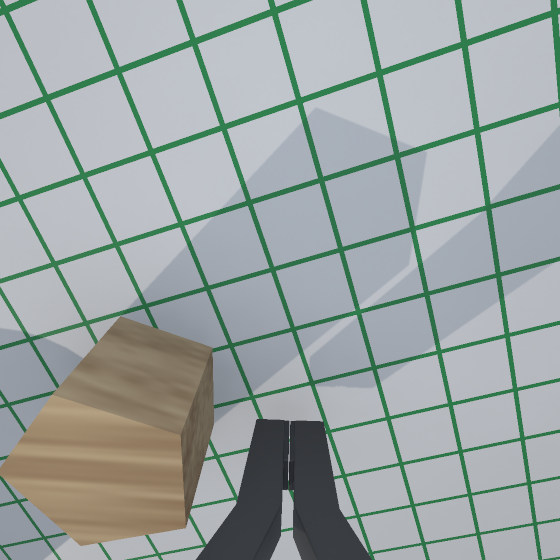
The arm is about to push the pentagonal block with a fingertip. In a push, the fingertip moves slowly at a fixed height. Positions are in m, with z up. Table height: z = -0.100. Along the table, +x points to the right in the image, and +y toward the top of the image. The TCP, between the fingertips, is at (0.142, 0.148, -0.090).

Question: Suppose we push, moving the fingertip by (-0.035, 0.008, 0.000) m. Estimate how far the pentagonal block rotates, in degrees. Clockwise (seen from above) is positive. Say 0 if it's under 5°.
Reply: 0

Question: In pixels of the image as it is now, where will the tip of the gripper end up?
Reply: (168, 410)

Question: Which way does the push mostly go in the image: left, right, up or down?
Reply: left

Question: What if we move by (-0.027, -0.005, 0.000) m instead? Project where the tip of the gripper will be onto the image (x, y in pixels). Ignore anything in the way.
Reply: (199, 445)

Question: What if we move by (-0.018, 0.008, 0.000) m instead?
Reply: (226, 411)
